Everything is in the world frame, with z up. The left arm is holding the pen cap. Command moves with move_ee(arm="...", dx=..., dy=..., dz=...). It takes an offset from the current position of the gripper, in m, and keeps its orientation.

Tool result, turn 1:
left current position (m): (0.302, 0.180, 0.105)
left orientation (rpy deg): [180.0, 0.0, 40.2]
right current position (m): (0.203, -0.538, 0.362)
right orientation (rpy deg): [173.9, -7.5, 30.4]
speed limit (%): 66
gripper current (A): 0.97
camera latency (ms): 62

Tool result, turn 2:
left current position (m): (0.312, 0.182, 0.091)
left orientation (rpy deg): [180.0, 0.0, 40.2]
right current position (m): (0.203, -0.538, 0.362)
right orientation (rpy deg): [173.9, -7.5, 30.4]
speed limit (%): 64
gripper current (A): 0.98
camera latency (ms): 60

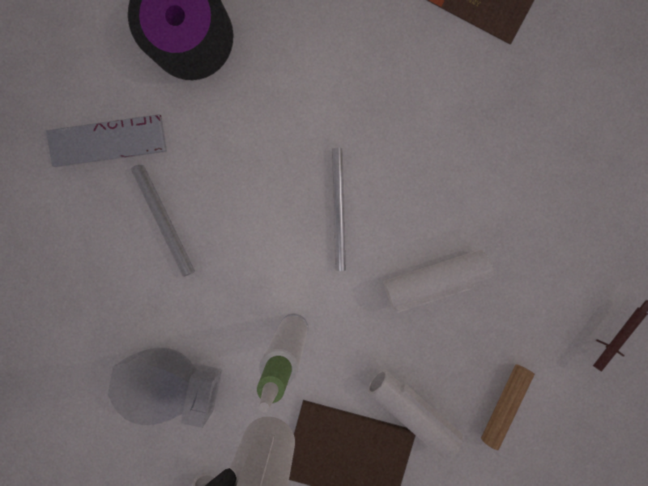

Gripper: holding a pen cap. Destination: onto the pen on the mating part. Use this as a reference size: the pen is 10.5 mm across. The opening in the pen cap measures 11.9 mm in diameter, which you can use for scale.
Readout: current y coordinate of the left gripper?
0.182
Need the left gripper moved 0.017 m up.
move_ee(arm="left", dx=0.000, dy=0.000, dz=0.017)
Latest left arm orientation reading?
[180.0, 0.0, 40.2]
